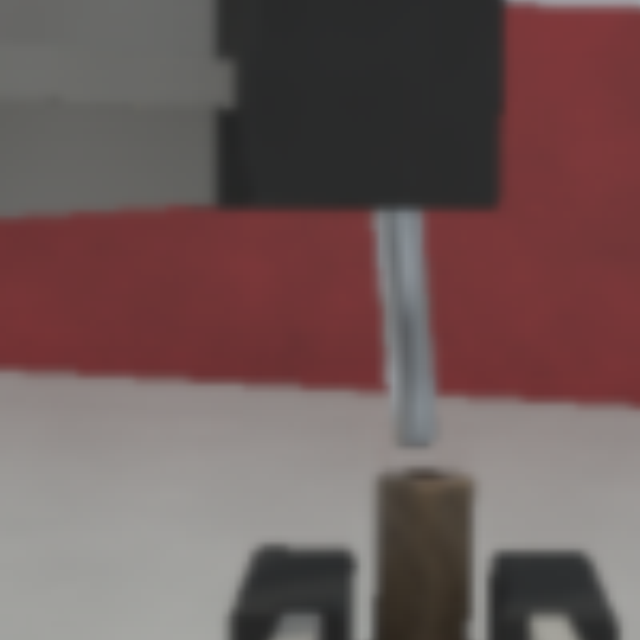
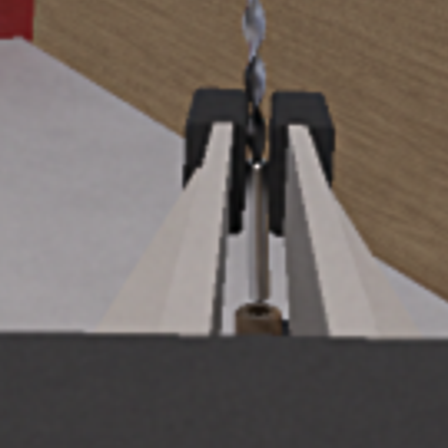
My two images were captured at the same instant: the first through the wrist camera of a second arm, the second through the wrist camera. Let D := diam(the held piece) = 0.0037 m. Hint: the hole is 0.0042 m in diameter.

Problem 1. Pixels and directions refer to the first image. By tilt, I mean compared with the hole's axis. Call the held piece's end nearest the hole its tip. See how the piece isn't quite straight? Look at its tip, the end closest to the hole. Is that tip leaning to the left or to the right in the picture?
Right
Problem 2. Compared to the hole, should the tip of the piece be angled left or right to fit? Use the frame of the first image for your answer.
Left.
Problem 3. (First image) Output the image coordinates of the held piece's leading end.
(416, 445)
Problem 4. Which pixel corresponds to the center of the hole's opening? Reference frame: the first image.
(425, 475)
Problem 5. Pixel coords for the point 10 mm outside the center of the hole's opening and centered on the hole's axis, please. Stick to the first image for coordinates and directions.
(428, 355)
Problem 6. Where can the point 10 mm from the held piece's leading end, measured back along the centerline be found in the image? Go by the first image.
(406, 324)
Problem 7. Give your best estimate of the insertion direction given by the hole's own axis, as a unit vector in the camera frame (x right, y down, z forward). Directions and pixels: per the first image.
[-0.04, 0.98, 0.17]
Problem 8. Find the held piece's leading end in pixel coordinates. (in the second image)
(259, 299)
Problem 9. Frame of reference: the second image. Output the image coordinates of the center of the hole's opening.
(258, 310)
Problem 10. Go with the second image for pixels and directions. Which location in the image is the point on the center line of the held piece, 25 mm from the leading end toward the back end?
(256, 162)
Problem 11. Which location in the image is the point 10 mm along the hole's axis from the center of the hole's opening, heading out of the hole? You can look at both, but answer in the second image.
(260, 256)
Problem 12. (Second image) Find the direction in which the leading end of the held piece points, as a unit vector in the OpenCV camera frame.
[0.00, 0.96, 0.27]
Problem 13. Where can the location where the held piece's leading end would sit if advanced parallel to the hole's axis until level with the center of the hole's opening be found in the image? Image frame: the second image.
(258, 313)
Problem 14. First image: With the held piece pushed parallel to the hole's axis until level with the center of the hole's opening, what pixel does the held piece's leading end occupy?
(415, 476)
